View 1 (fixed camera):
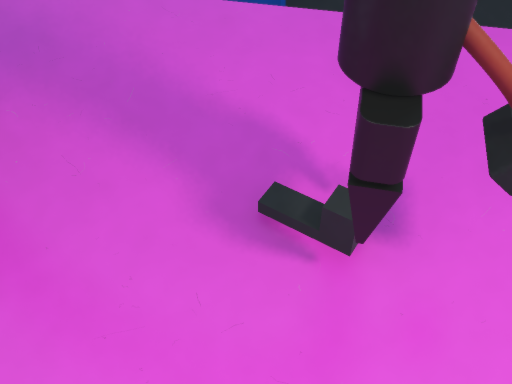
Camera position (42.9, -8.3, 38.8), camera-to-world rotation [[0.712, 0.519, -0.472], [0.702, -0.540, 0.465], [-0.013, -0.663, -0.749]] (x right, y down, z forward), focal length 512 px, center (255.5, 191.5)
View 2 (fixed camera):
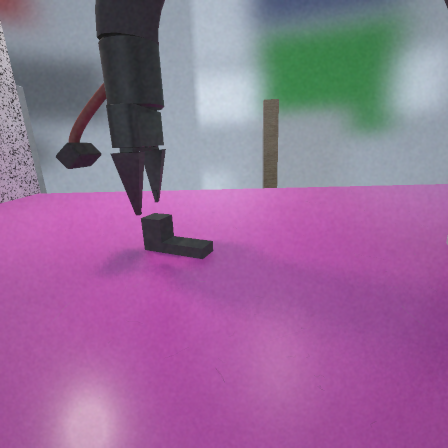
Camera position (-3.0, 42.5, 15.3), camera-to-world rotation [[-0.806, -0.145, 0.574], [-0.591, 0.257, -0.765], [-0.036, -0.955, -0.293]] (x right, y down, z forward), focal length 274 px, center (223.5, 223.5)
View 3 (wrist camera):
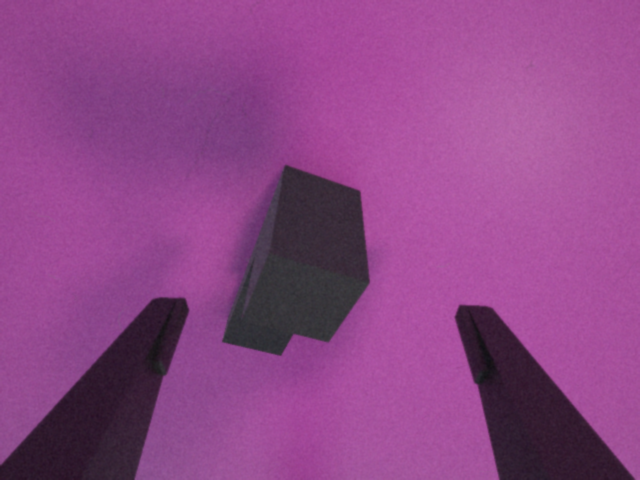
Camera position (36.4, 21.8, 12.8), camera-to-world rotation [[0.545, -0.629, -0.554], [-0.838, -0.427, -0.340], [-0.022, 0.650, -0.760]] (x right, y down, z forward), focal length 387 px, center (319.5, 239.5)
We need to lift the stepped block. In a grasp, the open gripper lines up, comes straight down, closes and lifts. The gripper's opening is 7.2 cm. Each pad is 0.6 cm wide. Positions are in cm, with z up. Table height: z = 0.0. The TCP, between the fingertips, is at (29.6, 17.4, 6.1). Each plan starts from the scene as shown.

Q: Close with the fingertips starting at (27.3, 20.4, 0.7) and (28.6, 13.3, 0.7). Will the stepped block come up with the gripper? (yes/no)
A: yes

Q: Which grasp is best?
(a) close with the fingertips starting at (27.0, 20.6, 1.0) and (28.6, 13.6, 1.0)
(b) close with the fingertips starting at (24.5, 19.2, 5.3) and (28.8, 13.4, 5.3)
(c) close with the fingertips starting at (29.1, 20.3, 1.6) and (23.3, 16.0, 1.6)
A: (a)

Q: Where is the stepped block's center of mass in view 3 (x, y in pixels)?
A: (290, 271)

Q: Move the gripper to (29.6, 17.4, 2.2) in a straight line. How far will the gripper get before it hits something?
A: All the way

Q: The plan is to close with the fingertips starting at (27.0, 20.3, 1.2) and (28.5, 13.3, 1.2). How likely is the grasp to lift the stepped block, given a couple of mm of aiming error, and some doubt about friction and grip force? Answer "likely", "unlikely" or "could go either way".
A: likely

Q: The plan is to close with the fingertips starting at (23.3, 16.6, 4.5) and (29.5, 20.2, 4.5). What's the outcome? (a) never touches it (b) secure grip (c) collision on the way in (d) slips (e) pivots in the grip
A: d

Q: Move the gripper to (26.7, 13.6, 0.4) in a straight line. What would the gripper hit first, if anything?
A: The stepped block

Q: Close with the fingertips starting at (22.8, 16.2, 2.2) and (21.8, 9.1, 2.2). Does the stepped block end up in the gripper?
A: No.

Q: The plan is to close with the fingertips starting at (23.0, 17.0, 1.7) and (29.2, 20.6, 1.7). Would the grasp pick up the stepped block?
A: No

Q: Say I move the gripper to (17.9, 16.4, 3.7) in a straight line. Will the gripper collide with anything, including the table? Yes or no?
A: No

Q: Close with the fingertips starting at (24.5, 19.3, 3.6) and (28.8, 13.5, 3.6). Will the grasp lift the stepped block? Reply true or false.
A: false

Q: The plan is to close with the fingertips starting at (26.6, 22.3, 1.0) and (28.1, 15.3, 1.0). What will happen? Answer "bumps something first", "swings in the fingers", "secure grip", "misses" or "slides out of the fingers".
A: secure grip

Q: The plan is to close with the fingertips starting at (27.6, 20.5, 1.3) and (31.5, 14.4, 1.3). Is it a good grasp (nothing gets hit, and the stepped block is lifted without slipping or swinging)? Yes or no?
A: Yes
